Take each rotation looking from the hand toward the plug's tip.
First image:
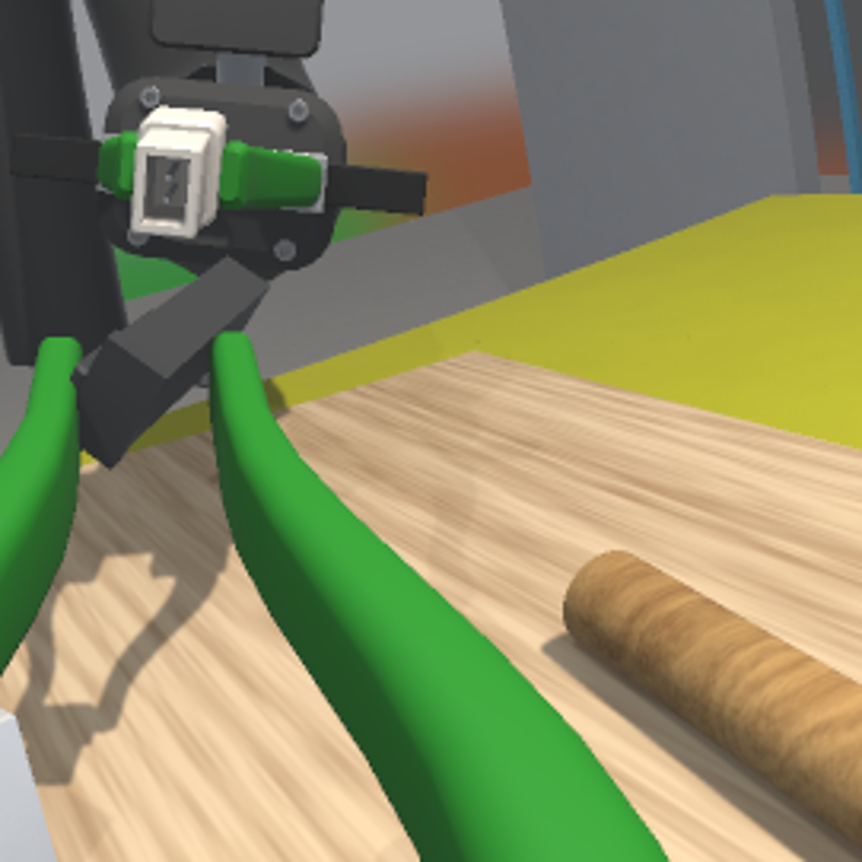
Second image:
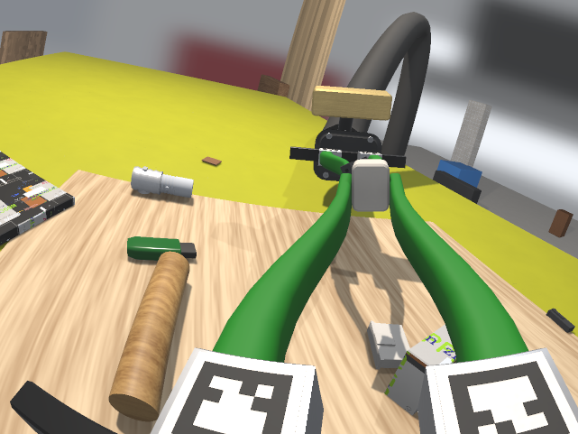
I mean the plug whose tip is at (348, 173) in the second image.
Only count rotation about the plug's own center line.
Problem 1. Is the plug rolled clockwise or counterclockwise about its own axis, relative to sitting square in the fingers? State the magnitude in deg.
Clockwise, 30.3°

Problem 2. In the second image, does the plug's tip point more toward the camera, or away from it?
Toward

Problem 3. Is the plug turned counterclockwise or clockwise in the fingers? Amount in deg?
Clockwise, 30.3°
